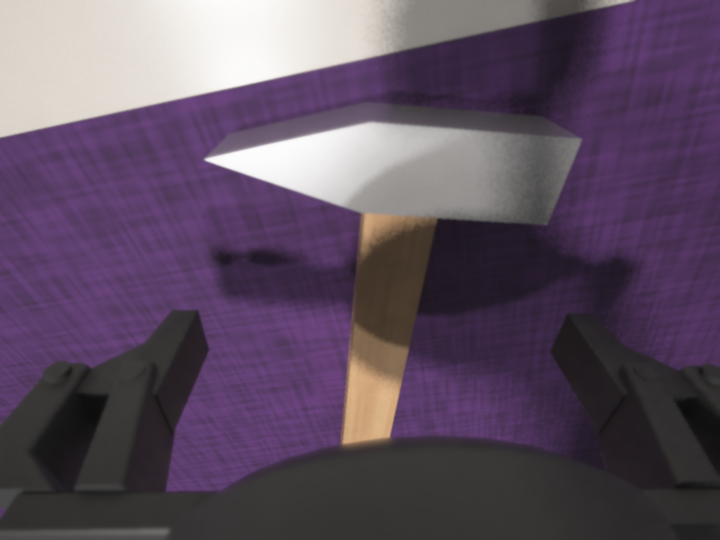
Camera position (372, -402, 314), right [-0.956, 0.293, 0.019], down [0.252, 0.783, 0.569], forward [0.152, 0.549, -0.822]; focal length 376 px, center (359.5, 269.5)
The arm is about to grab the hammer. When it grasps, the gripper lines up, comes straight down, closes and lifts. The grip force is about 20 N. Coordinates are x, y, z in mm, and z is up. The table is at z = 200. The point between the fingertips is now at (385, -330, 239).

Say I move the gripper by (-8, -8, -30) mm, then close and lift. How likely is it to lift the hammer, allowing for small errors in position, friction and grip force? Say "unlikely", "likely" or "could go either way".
likely

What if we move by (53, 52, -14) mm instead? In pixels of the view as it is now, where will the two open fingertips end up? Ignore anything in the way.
(164, 427) and (406, 427)

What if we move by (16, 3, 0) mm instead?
(157, 352) and (499, 354)

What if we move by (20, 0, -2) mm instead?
(143, 341) and (483, 343)

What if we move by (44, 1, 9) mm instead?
(50, 393) and (407, 394)

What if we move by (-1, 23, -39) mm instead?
(268, 300) and (515, 302)

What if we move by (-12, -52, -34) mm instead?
(184, 90) and (547, 100)

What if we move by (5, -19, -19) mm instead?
(176, 242) and (511, 247)
